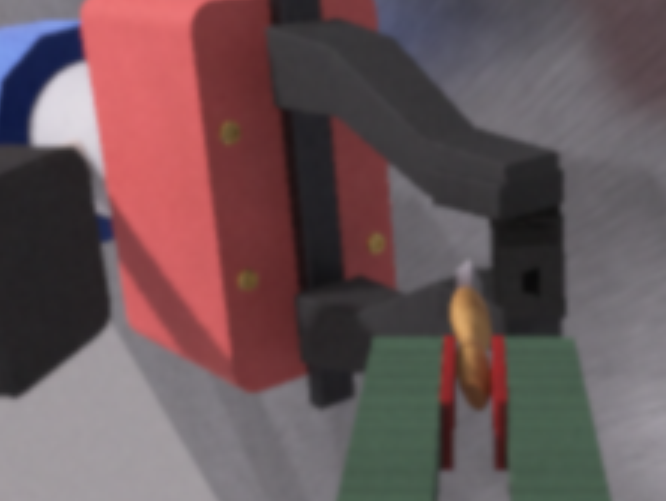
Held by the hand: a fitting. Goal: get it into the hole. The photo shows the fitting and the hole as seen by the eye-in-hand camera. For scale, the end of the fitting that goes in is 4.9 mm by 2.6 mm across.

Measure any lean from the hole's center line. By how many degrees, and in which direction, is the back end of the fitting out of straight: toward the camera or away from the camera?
4°, away from the camera
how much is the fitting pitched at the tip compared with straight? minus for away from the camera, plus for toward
+4°
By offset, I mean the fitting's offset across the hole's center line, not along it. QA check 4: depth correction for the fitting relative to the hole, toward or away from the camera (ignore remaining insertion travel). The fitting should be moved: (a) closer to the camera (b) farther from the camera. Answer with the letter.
b
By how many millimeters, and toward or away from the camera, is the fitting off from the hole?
5.3 mm toward the camera.
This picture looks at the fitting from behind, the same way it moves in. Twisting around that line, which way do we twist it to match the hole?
Clockwise.
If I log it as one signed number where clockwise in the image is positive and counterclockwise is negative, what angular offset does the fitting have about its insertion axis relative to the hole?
-21°
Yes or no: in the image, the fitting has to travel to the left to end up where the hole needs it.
No
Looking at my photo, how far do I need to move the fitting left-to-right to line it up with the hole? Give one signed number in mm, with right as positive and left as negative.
+10.2 mm
